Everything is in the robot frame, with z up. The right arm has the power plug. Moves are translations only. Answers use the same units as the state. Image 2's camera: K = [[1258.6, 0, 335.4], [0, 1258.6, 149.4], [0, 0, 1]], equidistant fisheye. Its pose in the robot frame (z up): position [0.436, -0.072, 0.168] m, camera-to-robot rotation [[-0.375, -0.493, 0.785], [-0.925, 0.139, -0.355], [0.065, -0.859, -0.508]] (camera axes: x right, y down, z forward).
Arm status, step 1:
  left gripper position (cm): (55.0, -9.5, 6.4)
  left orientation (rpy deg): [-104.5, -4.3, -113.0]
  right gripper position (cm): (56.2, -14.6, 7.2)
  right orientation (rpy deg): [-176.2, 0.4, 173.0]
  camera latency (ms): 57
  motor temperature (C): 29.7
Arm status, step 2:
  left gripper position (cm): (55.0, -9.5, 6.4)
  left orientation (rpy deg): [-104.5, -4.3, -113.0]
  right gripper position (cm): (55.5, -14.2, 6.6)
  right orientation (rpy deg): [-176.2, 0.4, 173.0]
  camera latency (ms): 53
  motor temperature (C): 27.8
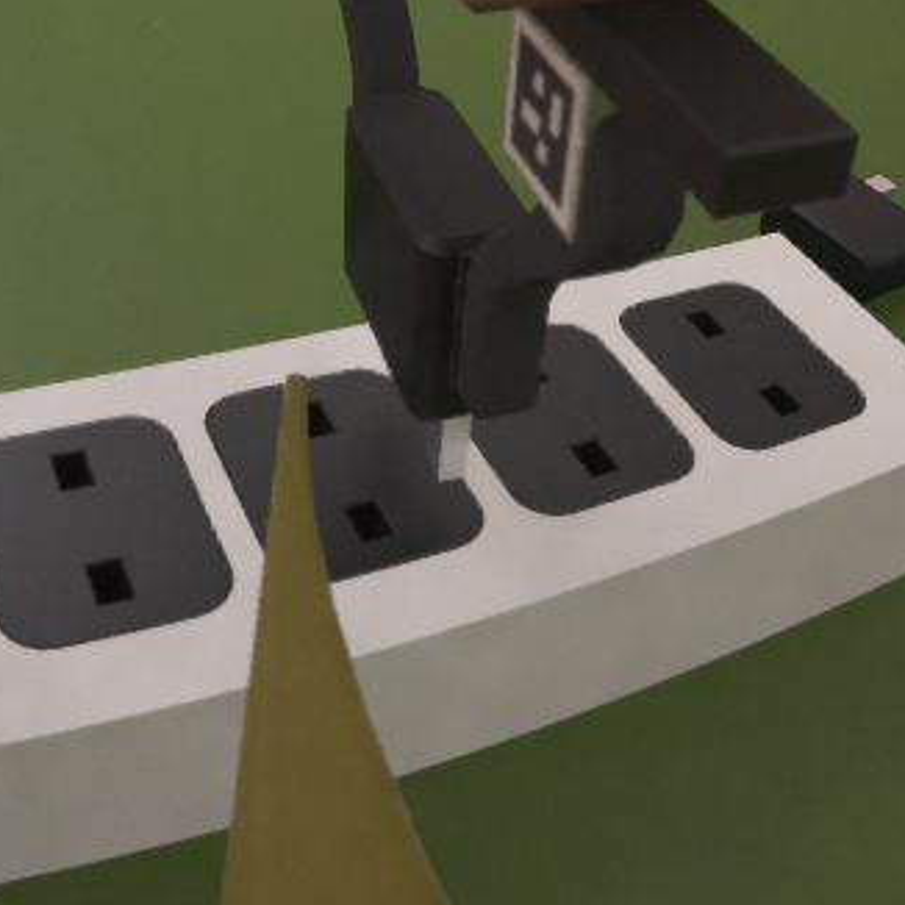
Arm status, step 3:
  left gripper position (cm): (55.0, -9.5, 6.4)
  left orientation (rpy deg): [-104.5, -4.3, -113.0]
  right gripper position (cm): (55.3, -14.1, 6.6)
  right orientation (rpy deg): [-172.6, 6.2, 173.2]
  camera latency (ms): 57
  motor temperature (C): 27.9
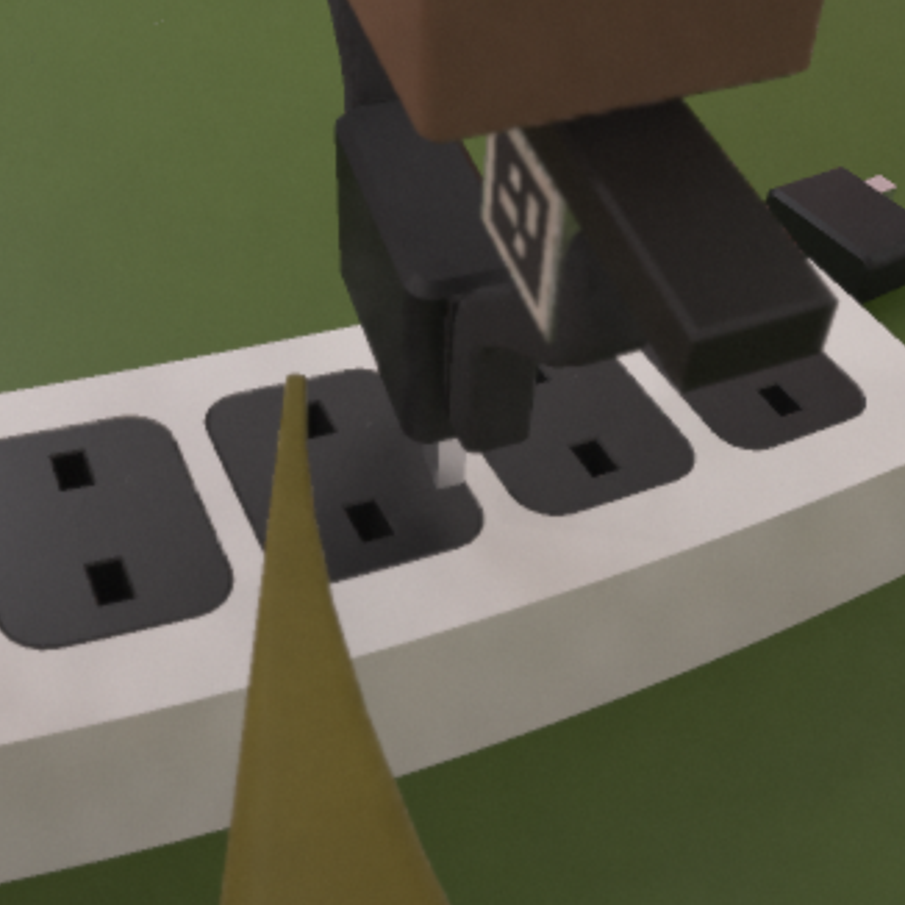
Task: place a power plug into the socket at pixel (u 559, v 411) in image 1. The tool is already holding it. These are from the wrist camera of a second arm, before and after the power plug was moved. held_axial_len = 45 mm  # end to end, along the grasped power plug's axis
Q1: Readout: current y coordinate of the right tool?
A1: -14.1 cm
